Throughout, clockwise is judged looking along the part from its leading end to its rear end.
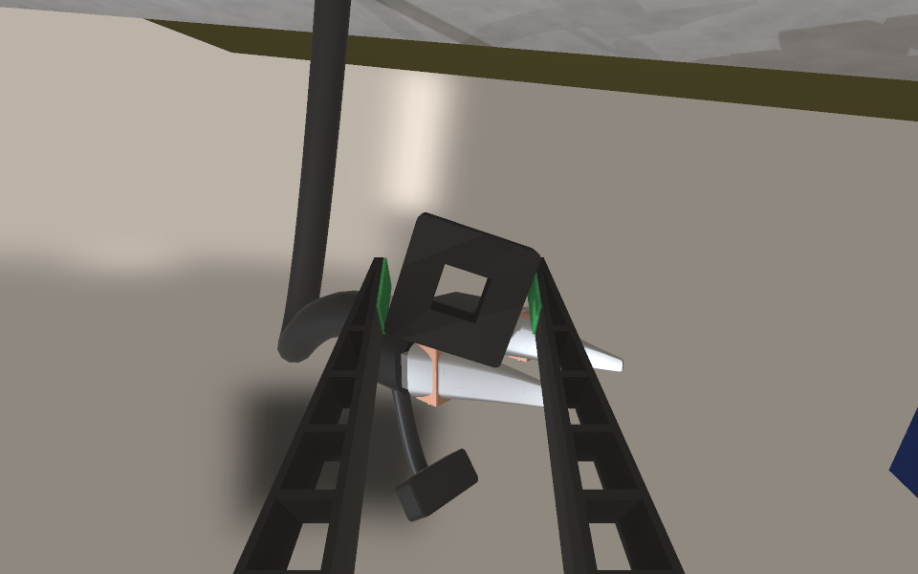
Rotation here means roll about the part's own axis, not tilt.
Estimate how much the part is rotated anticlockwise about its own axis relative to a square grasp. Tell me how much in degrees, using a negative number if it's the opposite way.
18.5
